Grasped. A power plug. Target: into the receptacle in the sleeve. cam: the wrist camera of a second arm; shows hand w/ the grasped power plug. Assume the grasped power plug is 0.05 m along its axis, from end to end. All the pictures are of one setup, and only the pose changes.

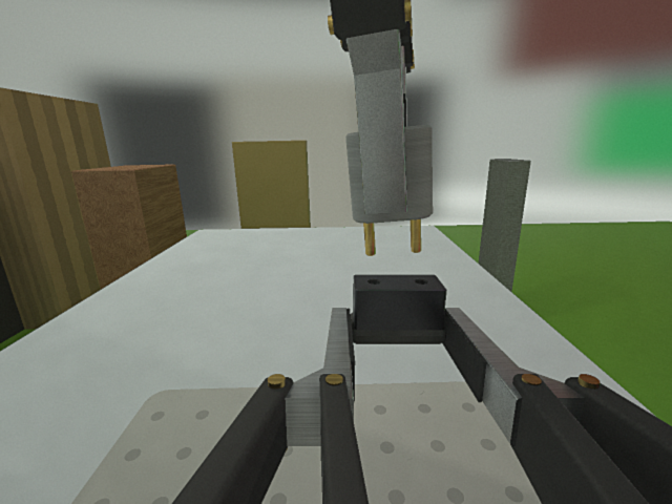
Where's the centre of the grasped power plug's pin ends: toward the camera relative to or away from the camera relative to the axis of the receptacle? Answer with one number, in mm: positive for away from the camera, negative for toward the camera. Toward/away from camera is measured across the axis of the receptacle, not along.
8.8

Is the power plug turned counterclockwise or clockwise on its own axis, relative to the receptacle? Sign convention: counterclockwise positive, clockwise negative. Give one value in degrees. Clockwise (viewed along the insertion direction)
-4.6

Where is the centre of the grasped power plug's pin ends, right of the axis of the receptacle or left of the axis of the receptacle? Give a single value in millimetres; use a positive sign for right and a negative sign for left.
-2.4
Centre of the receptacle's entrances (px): (397, 281)

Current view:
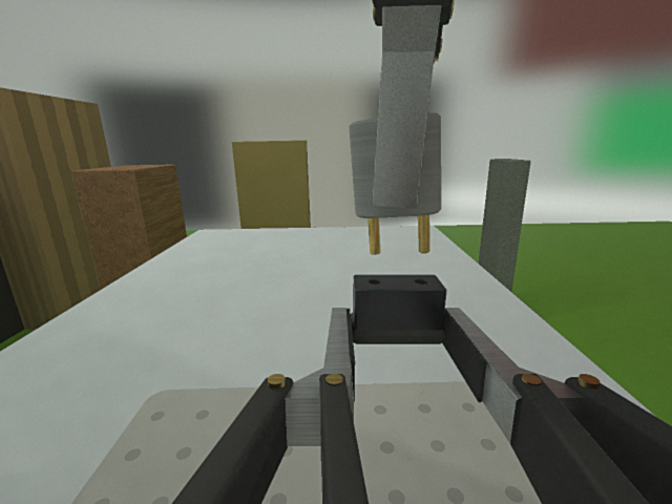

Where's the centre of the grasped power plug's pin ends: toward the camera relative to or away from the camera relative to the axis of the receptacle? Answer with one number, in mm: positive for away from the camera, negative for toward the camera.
-0.1

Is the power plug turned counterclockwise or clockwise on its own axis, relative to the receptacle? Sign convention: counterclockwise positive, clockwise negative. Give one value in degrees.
-12.1

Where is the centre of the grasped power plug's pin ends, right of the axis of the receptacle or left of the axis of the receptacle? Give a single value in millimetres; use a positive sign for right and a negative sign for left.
0.0
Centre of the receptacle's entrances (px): (397, 281)

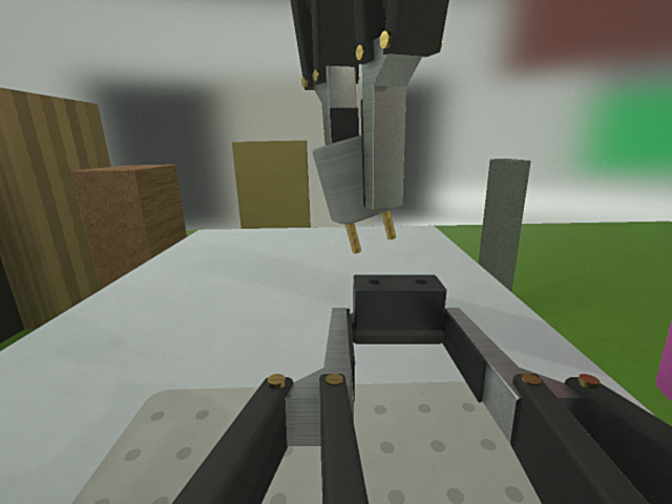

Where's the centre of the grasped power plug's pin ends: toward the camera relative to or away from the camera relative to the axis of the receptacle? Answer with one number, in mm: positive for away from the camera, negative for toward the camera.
25.0

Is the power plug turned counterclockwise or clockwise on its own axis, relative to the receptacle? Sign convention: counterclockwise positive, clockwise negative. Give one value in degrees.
21.6

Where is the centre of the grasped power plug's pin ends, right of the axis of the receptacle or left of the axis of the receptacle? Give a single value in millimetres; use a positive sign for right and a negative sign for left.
-10.6
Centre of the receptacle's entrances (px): (397, 281)

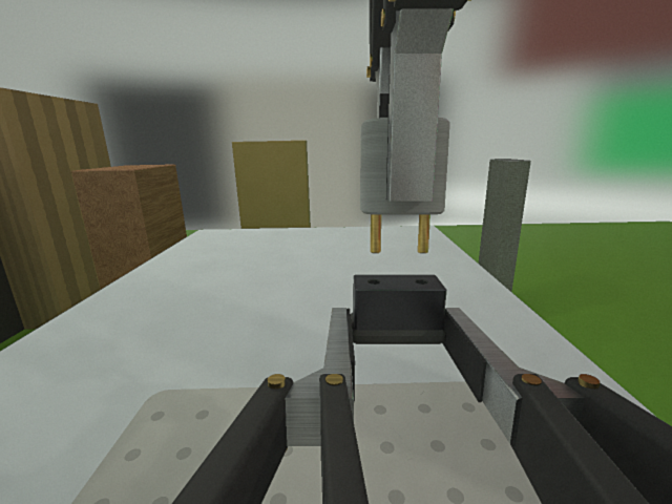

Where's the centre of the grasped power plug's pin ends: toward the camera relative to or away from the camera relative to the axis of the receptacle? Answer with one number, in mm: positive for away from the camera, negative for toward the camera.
2.5

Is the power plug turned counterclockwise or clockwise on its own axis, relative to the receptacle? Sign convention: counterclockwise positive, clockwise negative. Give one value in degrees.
-1.8

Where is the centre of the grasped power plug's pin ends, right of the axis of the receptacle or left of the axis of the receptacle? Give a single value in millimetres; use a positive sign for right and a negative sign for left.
-0.2
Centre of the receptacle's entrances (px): (397, 281)

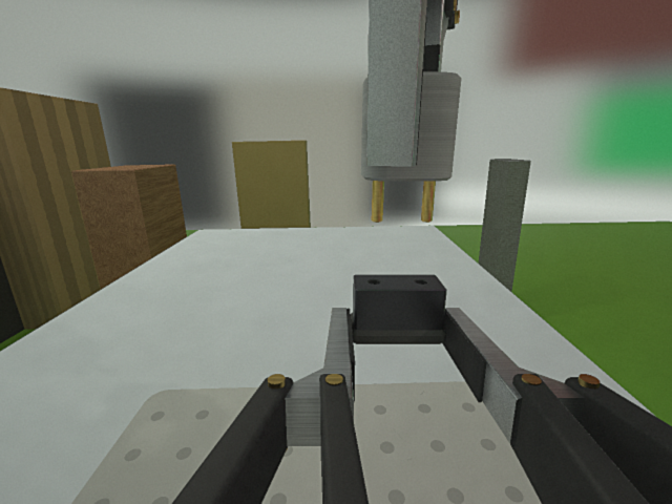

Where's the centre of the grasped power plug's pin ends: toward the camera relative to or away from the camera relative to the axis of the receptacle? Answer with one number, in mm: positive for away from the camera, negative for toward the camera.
0.1

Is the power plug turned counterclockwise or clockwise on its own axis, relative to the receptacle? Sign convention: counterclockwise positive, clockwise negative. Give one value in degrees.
0.0

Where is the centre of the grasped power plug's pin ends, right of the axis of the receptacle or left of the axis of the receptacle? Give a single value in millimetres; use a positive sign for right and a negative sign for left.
0.2
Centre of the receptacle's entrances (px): (397, 281)

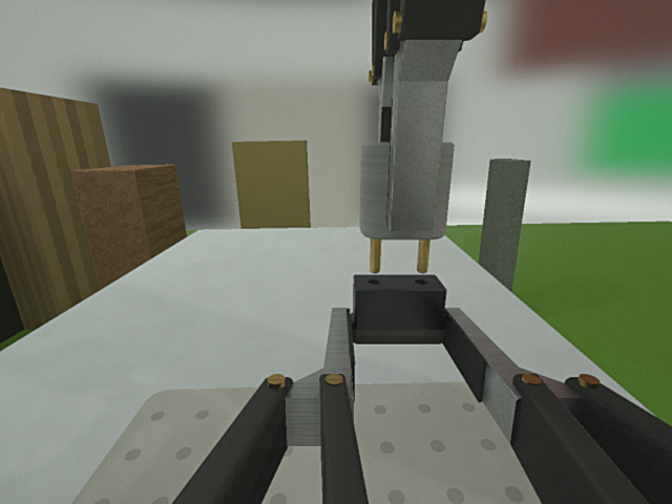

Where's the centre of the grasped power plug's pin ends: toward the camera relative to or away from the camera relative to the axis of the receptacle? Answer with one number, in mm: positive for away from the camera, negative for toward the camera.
0.0

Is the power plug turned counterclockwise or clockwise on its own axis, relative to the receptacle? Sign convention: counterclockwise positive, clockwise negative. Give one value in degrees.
0.0

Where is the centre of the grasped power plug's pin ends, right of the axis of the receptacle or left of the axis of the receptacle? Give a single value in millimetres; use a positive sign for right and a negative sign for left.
0.0
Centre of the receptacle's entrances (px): (397, 281)

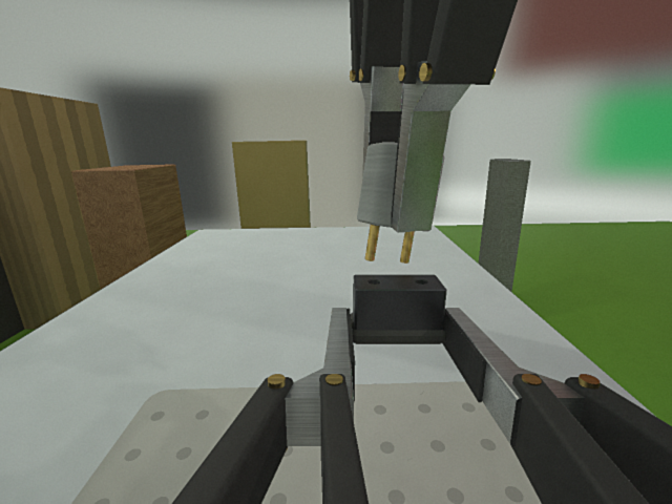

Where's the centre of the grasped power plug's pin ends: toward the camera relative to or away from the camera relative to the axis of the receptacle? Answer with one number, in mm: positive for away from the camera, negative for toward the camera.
17.6

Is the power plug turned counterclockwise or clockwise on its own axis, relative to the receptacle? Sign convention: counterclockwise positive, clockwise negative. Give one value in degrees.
24.4

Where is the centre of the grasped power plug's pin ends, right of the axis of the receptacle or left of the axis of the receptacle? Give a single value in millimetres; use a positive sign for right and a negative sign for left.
-4.9
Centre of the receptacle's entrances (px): (397, 281)

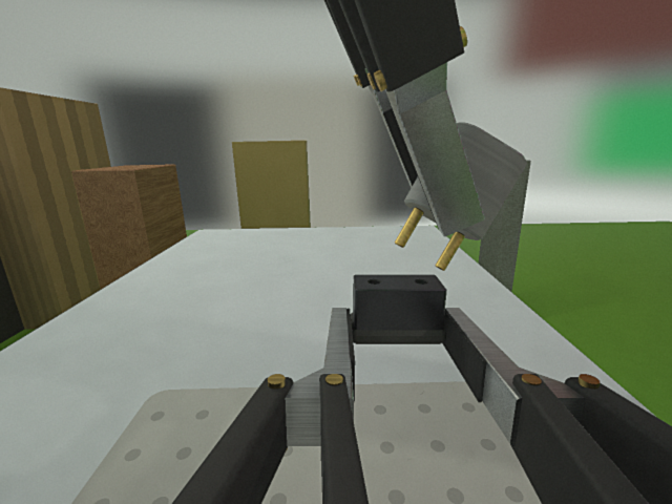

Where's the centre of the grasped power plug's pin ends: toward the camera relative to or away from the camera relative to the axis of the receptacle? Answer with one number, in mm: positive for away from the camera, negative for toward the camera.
2.0

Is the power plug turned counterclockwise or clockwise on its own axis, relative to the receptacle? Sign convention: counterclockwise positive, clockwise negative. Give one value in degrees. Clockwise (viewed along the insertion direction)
-0.9

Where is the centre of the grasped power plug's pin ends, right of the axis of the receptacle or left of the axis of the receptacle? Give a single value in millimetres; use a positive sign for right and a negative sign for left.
7.7
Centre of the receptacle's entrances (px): (397, 281)
